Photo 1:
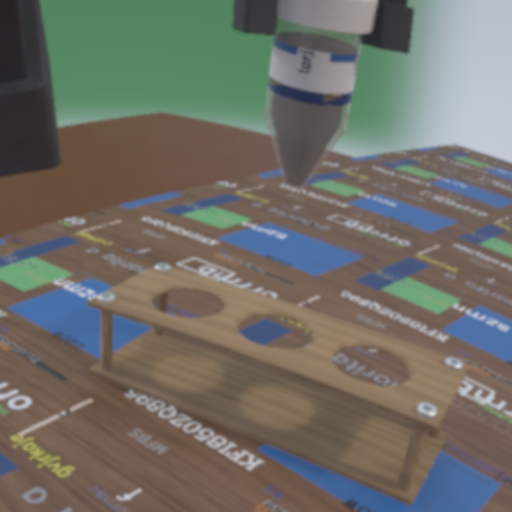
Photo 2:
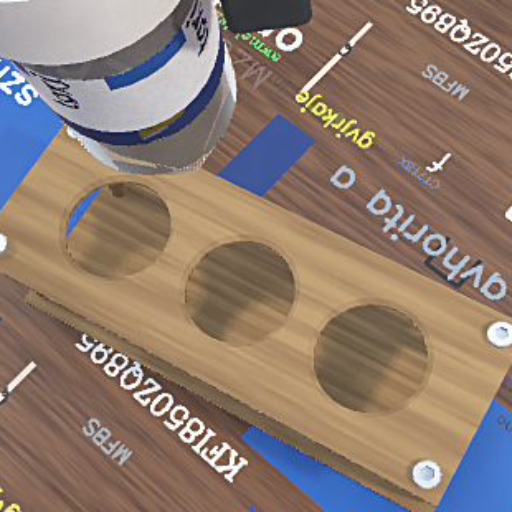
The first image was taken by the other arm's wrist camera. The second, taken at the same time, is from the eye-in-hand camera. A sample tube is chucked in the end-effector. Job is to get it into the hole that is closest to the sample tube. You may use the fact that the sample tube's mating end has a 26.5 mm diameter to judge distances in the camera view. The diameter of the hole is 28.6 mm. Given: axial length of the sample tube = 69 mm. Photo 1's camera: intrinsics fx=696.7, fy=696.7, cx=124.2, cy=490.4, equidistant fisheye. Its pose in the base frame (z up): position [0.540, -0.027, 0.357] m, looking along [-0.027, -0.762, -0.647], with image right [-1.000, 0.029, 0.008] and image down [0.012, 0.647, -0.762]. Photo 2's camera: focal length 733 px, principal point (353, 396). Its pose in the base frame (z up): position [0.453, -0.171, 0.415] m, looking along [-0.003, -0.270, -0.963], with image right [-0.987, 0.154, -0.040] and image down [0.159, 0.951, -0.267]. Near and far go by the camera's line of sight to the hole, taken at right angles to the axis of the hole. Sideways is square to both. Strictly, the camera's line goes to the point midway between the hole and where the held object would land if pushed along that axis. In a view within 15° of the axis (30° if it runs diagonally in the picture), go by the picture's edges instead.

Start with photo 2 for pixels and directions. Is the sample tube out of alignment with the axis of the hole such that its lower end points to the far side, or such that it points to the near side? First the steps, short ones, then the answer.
Lower end at (186, 157)
30 mm back along its center line: (138, 69)
If it were straight, that would be at (132, 37)
The difference has a component of 29.3 px to the near side
At about 5.67 px/mm, that's 29.3 / 5.67 = 5.2 mm
Its top leans asin(5.2 / 30) = 10° that way, so its lower end points to the far side
=> Far side
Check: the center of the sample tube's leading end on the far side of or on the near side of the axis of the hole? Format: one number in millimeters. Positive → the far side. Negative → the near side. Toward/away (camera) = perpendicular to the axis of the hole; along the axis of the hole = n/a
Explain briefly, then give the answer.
Photo 2: lower end at (186, 157), hole at (239, 289)
Photo 1: lower end at (294, 184), hole at (276, 328)
Let g be the gap along the axis, d the offset away from photo 2's camera, and s the offset to the right in photo 2
s ≈ 1.4 mm
In photo 2 it looks 25.9 mm out along the axis: 0.44 g + 0.9 d - 0.01 s = 25.9
In photo 1 it looks 50.2 mm out along the axis: 0.9 g + 0.37 d + 0.23 s = 50.2
Solving: g = 54.5 mm, d = 2.1 mm
=> 2.1
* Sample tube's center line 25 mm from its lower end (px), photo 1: (305, 117)
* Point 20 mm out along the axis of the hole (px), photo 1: (282, 279)
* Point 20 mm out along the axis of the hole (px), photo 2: (222, 254)
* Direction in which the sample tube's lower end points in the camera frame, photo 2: [0.00, 0.10, 1.00]
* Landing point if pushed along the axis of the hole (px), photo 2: (241, 280)
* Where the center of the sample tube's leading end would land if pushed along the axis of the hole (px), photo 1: (277, 325)
